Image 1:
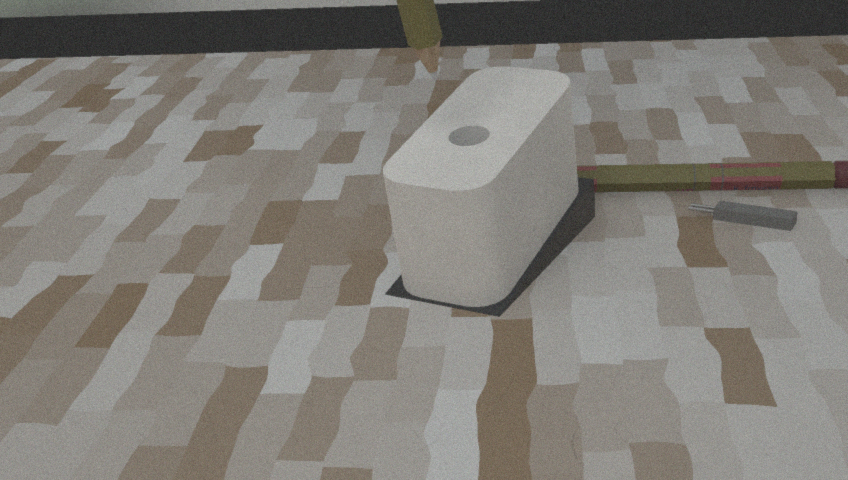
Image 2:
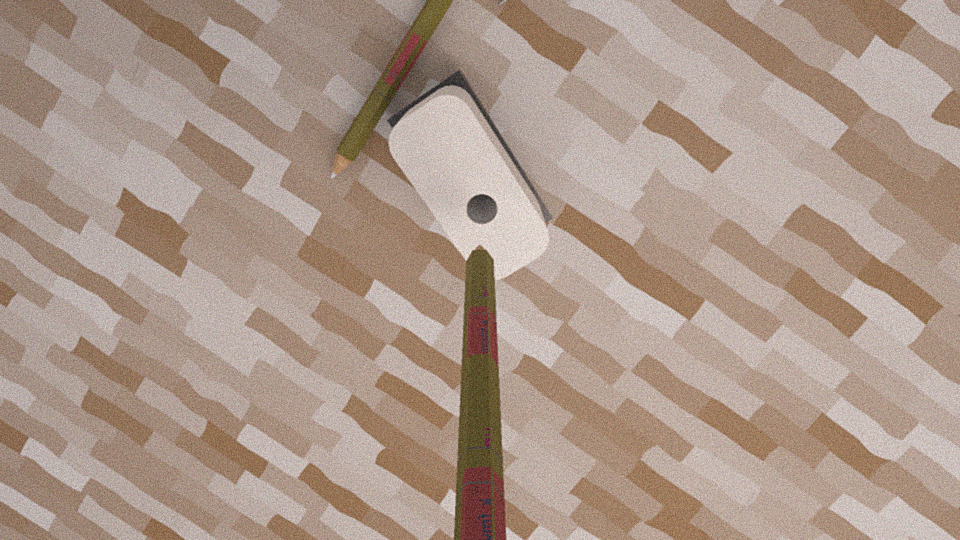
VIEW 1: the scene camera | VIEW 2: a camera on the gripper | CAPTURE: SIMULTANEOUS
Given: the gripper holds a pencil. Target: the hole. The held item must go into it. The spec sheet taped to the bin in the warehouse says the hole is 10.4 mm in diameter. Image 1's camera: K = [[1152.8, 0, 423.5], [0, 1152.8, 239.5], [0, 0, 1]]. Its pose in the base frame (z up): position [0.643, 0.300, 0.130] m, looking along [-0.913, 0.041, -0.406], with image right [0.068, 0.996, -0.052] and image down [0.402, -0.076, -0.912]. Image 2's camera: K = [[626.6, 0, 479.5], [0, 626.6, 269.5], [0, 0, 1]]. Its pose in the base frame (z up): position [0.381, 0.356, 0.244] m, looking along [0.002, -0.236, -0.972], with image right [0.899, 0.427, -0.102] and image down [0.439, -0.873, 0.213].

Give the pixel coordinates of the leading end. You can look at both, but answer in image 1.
[435, 79]
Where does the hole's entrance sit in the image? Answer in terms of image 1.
[469, 135]
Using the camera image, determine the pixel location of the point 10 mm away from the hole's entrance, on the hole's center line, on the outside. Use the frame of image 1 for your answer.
[464, 99]
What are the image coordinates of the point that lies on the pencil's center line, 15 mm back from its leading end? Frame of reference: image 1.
[420, 23]
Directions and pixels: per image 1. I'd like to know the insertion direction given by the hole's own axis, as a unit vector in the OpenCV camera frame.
[0.14, 0.83, 0.55]
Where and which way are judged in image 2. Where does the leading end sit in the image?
[480, 245]
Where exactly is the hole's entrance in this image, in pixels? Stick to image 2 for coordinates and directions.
[481, 209]
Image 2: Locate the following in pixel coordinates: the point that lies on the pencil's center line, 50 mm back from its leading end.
[480, 334]
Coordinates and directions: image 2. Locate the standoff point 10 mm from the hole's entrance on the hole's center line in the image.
[481, 217]
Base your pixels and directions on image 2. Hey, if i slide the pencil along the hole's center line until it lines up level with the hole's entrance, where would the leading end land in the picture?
[480, 228]
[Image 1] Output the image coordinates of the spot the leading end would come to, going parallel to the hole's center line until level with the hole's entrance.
[444, 144]
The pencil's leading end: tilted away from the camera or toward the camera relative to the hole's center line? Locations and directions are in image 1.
away
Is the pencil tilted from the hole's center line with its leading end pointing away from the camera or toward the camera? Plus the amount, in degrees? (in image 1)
away, 3 deg
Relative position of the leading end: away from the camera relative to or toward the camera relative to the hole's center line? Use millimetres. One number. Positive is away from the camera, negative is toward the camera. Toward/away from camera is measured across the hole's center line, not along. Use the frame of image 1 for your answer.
-2.5
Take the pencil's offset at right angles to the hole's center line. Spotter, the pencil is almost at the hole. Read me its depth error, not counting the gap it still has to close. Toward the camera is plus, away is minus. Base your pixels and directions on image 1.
+2.5 mm
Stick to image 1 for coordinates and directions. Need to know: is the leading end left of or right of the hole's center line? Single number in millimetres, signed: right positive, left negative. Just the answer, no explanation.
-6.2
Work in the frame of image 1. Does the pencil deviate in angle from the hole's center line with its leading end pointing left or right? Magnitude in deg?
right, 5 deg
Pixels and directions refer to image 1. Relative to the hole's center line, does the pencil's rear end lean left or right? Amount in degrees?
left, 5 deg
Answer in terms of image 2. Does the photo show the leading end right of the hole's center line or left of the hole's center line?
left
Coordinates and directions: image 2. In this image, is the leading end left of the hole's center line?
yes
